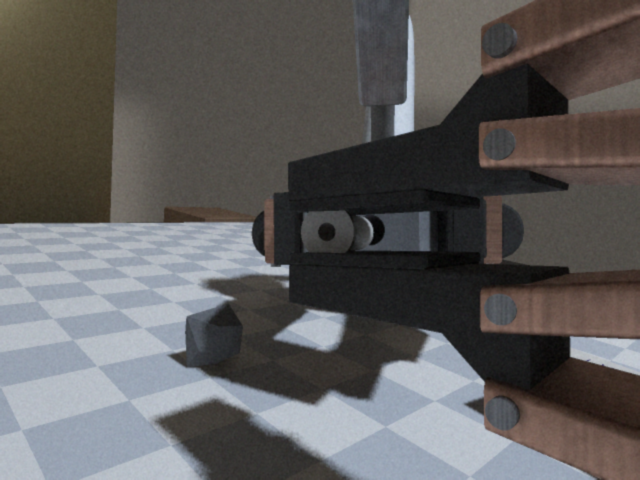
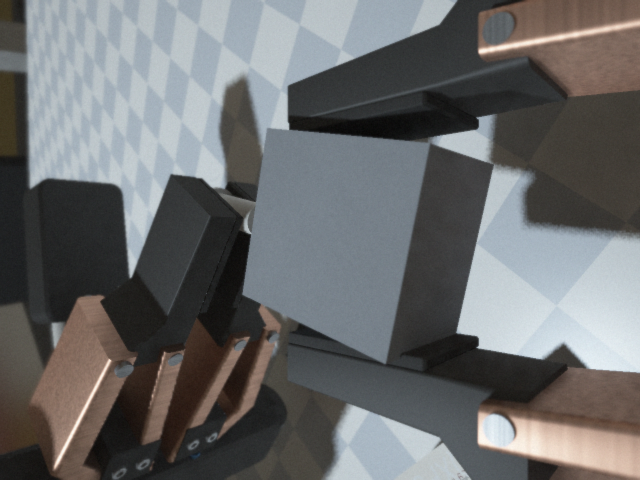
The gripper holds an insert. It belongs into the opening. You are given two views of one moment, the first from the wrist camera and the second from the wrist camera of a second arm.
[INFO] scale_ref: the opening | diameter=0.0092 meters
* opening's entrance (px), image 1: [369, 230]
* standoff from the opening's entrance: 17.4 mm
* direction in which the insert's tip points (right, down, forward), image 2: [0.73, 0.22, -0.65]
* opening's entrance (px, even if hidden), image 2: [303, 228]
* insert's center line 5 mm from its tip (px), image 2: [249, 216]
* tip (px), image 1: [356, 232]
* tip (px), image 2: [260, 220]
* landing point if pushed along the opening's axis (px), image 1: [373, 233]
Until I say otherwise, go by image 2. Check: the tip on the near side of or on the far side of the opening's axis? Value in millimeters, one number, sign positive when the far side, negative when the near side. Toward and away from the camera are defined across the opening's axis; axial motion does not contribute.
1.2
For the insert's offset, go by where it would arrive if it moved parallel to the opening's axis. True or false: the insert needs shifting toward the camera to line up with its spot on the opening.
True
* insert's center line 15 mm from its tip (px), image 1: [337, 232]
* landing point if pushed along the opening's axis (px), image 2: [305, 233]
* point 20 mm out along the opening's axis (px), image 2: [252, 214]
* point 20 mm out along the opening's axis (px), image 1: [348, 228]
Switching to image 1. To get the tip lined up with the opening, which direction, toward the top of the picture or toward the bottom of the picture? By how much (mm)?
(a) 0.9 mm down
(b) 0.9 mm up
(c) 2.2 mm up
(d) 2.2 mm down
b
